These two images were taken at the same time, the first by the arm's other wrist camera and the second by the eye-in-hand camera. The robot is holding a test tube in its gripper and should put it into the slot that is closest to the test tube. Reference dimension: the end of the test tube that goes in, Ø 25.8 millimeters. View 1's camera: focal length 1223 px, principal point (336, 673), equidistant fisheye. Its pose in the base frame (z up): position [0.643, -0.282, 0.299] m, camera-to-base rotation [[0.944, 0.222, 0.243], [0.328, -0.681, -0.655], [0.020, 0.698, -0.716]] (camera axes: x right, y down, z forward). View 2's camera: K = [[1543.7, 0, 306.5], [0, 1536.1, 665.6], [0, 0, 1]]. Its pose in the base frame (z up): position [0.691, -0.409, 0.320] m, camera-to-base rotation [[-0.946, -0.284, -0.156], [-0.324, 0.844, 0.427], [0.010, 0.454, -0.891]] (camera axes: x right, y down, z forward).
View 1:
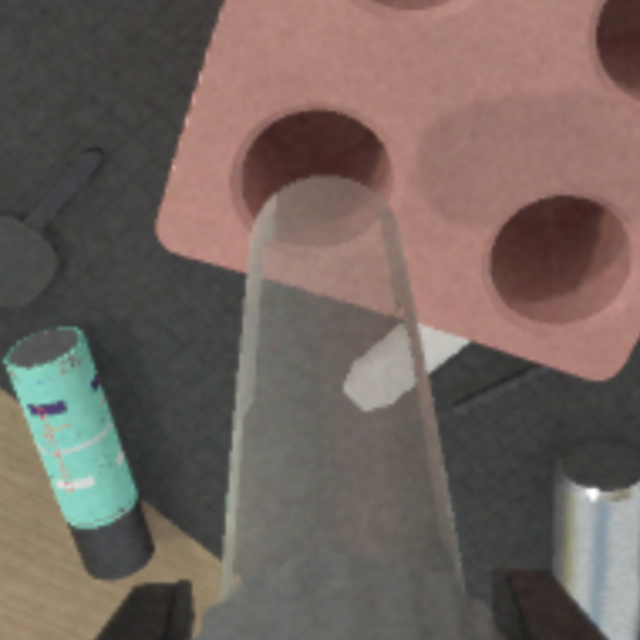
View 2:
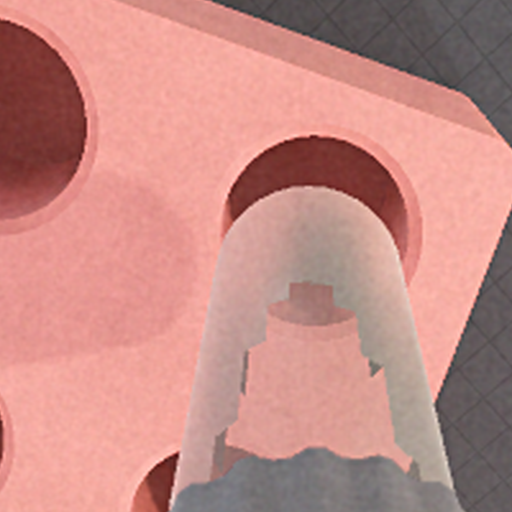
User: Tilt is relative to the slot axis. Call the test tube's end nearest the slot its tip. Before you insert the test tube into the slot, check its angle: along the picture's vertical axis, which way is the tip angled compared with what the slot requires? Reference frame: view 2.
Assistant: Up
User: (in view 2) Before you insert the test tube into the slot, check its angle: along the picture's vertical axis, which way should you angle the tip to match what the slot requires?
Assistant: Down
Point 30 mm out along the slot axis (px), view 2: (318, 280)
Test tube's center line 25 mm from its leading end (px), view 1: (329, 306)
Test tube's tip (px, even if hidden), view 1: (326, 244)
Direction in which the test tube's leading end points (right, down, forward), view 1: [-0.03, -0.68, 0.73]
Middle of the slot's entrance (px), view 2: (315, 236)
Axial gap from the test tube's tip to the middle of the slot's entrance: 29 mm
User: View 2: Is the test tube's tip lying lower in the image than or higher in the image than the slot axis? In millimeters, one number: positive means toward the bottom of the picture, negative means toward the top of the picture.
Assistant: 0
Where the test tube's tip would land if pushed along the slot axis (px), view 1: (324, 183)
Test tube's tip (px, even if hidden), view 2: (308, 280)
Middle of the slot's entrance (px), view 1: (317, 184)
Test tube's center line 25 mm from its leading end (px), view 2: (309, 331)
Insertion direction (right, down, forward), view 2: [-0.01, -0.45, 0.89]
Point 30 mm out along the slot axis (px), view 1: (318, 247)
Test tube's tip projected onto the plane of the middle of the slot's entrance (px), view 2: (306, 237)
